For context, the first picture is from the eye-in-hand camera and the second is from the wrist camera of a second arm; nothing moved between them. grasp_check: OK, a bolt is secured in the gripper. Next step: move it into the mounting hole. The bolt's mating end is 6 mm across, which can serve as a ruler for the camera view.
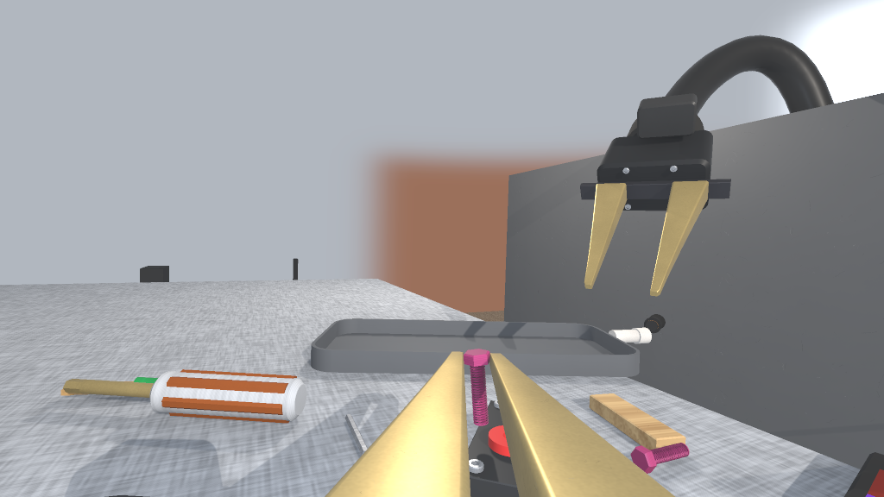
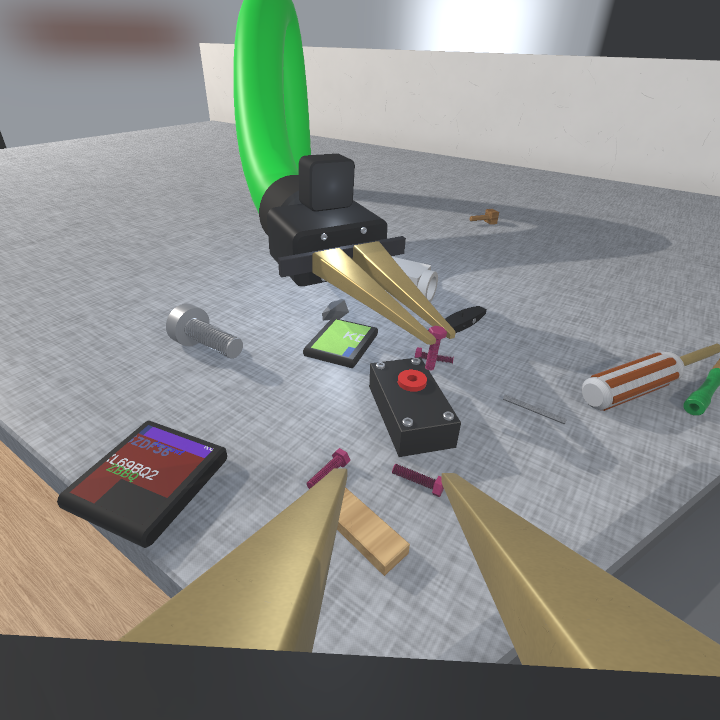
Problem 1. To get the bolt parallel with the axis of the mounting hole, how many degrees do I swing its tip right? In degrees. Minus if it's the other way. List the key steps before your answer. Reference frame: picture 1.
Tip at (481, 422)
20 mm back along its center line: (477, 371)
If it were straight, that would be at (482, 371)
The difference has a component of 5.0 px left
At about 2.61 px/mm, that's 5.0 / 2.61 = 1.9 mm
Its top leans asin(1.9 / 20) = 5° that way, so its tip points right
Answer: -5
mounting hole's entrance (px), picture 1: (511, 435)
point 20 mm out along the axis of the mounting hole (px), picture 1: (513, 384)
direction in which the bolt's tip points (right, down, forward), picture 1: [0.07, 1.00, 0.02]
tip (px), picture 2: (429, 368)
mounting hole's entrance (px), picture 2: (412, 378)
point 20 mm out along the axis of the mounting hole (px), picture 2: (415, 351)
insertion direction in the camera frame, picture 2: [-0.02, 0.83, 0.56]
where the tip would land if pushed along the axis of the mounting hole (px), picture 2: (428, 373)
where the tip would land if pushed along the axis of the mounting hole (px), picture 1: (480, 433)
